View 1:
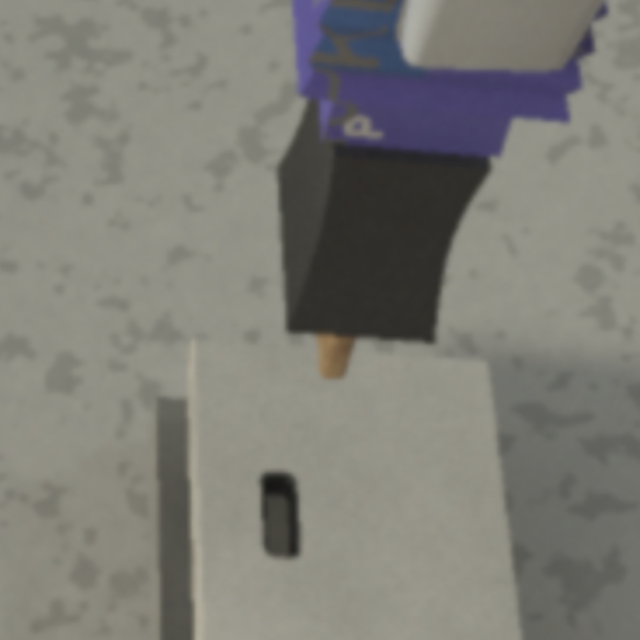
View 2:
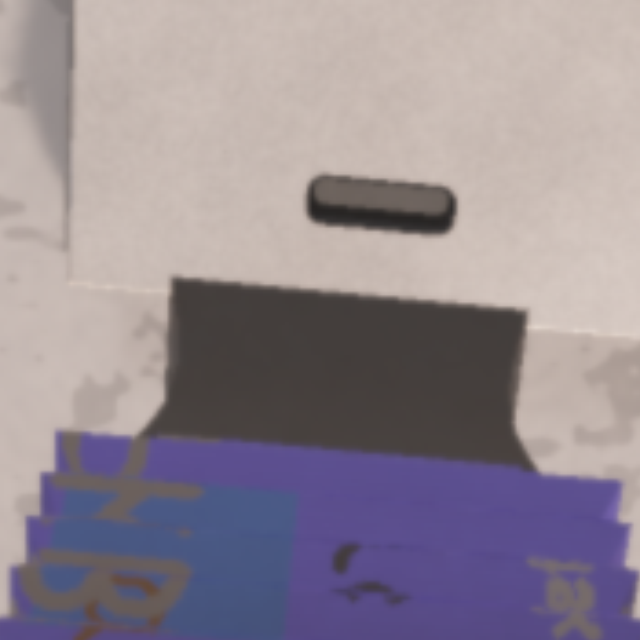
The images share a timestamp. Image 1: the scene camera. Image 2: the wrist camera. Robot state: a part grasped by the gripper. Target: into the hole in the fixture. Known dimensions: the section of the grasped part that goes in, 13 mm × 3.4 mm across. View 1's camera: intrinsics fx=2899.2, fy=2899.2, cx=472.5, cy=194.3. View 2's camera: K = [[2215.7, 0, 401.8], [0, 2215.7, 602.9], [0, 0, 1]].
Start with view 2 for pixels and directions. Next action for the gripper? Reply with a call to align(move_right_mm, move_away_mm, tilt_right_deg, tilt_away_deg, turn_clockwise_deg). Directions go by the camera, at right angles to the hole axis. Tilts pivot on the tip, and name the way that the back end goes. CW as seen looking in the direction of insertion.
align(2.5, 0.8, 0, 0, 0)
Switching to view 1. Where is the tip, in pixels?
x=329, y=342
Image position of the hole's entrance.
x=280, y=514
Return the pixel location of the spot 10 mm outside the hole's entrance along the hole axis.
x=293, y=469
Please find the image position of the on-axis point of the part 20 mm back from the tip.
x=359, y=238
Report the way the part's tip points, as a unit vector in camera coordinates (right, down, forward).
[-0.22, 0.68, 0.70]
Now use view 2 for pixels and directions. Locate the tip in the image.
x=346, y=322
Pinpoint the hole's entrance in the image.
x=381, y=205
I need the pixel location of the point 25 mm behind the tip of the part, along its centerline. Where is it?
x=337, y=446
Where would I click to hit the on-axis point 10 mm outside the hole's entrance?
x=379, y=240
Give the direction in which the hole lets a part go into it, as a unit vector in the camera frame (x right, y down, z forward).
[0.01, -0.48, 0.88]
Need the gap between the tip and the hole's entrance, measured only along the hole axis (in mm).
33.4
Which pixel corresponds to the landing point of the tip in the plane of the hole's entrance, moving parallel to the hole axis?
x=356, y=196
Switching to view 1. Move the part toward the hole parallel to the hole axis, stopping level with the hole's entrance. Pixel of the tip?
x=284, y=499
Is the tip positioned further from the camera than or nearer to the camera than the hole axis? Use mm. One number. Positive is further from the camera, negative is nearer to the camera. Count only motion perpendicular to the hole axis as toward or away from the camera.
2.6
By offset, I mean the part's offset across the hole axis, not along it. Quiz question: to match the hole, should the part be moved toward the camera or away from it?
Toward it
